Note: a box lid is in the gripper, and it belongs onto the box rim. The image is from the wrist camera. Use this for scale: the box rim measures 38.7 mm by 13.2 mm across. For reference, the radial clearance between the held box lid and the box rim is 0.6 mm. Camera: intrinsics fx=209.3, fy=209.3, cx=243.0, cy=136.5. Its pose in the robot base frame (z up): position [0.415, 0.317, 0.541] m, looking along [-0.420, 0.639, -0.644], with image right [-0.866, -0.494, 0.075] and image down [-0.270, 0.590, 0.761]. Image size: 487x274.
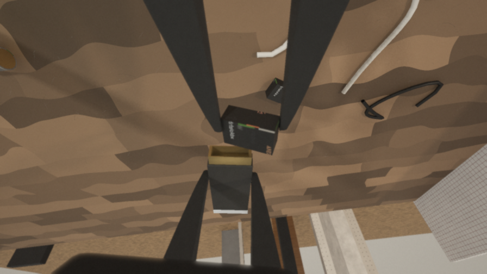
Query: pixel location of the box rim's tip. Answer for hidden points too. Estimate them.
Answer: (230,151)

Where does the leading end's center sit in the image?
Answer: (250,141)

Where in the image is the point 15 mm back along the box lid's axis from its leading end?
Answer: (250,129)

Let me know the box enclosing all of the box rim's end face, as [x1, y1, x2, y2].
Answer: [208, 145, 251, 157]

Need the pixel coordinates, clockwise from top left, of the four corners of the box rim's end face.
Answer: (209,145), (251,146), (251,157), (208,156)

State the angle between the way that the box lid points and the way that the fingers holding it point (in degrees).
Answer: 0

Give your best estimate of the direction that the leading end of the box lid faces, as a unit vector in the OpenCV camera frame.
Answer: [0.04, 0.65, 0.76]

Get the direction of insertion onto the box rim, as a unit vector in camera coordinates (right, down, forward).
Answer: [-0.04, 0.69, 0.72]

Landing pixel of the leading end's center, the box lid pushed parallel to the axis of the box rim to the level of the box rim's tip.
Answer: (249,151)

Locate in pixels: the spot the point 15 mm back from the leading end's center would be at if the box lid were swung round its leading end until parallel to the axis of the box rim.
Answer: (251,129)

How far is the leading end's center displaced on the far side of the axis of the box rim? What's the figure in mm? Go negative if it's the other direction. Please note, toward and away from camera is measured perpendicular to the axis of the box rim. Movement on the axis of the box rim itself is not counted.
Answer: 0.6

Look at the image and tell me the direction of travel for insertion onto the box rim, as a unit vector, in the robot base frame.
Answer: [-0.46, 0.89, 0.06]

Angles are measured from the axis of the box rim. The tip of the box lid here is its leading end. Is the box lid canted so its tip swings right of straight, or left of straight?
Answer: Right

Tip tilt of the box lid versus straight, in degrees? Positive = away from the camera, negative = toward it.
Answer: +3°

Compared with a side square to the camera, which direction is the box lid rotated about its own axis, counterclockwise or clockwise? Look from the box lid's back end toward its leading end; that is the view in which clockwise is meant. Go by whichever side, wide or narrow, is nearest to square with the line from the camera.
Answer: clockwise

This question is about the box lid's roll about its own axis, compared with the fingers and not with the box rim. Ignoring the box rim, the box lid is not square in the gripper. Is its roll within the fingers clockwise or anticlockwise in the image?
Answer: Clockwise

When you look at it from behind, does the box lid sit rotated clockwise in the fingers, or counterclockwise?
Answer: clockwise

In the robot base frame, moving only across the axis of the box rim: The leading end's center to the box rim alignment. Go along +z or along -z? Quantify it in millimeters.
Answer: 1.1 mm -z

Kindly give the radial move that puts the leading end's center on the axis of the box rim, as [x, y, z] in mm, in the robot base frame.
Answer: [15.6, 8.1, -1.1]

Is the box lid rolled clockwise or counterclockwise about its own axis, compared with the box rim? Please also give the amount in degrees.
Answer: 20° clockwise

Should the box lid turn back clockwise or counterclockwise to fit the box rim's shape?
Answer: counterclockwise

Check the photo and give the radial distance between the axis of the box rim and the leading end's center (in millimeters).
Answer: 17.6
